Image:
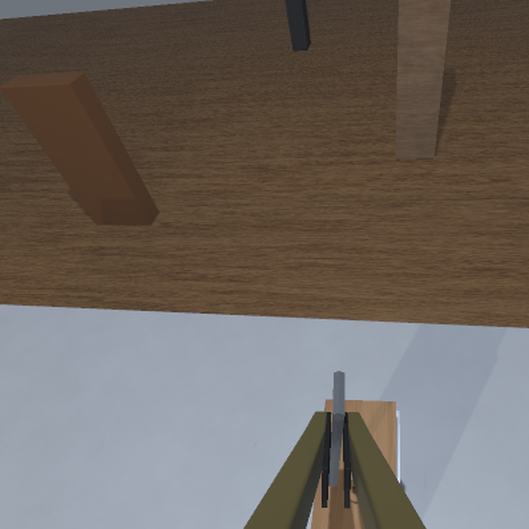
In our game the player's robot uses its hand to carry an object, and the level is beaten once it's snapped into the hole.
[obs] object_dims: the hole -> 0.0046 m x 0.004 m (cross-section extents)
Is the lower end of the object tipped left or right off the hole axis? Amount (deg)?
Left, 11°
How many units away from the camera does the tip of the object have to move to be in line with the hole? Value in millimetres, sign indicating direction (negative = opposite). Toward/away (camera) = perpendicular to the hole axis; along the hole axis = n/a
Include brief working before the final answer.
Lower end at [332, 482], hole at [357, 489]
Gap along the axis ≈ 8.5 mm
Pushed straight in, it lands at [334, 489]
Its miss has a component of 7.0 px farther from the camera
Scale that way ≈ 2.62 px/mm
Offset = 7.0 / 2.62 = 2.7 mm
Final answer: -2.7
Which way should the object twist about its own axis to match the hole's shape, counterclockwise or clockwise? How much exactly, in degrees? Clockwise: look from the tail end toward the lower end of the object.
Unclear from this view: somewhere between 11° clockwise and 18° counterclockwise. I'd look again from closer, or from another side.
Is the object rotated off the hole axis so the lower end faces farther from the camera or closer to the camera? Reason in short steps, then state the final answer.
Lower end at [332, 482]
30 mm back along its center line: [336, 436]
If it were straight, that would be at [322, 454]
The difference has a component of 14.3 px farther from the camera
At about 2.98 px/mm, that's 14.3 / 2.98 = 4.8 mm
Its tail end leans asin(4.8 / 30) = 9° that way, so its lower end points closer to the camera
Final answer: Closer
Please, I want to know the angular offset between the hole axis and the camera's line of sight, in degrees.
16°
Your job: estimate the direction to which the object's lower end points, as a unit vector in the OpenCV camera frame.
[-0.05, 0.75, 0.66]
